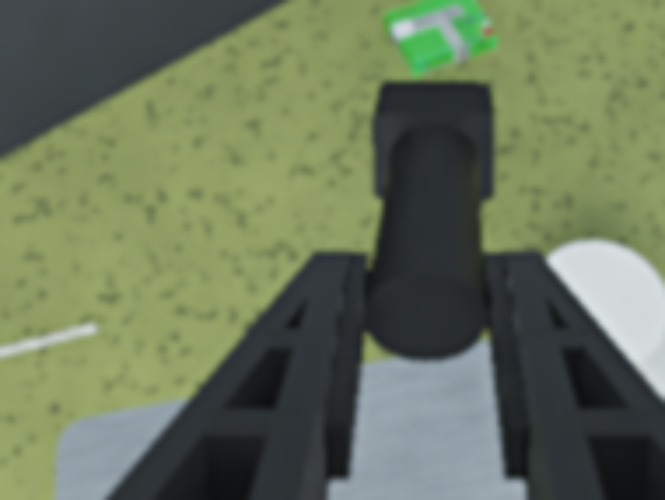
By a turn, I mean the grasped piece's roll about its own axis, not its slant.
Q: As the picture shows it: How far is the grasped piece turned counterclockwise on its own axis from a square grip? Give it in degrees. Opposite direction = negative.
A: 0
